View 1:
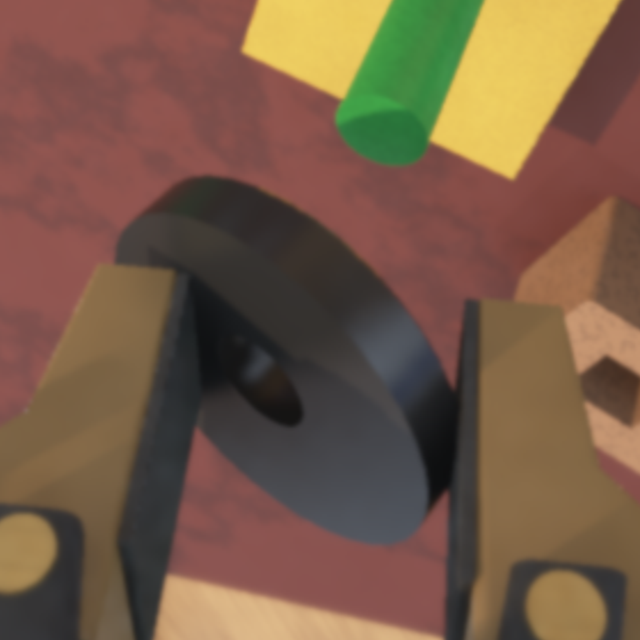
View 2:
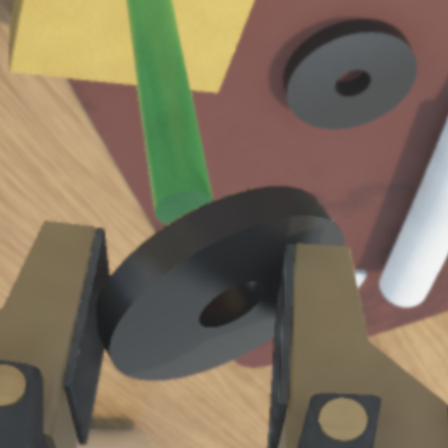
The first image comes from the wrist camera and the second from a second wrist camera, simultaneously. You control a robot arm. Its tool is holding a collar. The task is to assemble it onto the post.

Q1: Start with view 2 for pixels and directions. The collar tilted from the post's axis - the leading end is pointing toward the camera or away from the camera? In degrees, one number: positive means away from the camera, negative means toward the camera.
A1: -3
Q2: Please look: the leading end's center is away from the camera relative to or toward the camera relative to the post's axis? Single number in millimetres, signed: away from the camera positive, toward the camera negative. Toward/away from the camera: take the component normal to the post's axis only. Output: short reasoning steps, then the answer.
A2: View 2: leading end at (212, 274), post at (184, 208)
View 1: leading end at (300, 336), post at (381, 130)
Let g be the gap along the axis, d the offset away from view 2's camera, and s the offset to the right in view 2
s ≈ 2.0 mm
In view 2 it looks 8.4 mm out along the axis: 0.8 g + 0.6 d - 0.01 s = 8.4
In view 1 it looks 17.1 mm out along the axis: 0.76 g - 0.61 d + 0.23 s = 17.1
Solving: g = 16.0 mm, d = -7.3 mm
Answer: -7.3
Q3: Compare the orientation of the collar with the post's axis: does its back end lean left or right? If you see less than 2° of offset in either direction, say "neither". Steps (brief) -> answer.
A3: Leading end at (212, 274)
10 mm back along its center line: (252, 338)
If it were straight, that would be at (226, 345)
The difference has a component of 27.4 px right
At about 8.84 px/mm, that's 27.4 / 8.84 = 3.1 mm
Its back end leans asin(3.1 / 10) = 18° that way, so its leading end points left
Answer: Right
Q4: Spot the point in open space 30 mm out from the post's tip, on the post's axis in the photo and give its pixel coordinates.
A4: (219, 404)
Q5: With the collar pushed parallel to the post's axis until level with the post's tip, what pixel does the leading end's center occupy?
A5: (193, 173)
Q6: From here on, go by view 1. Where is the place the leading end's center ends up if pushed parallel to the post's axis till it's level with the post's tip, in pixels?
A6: (365, 186)
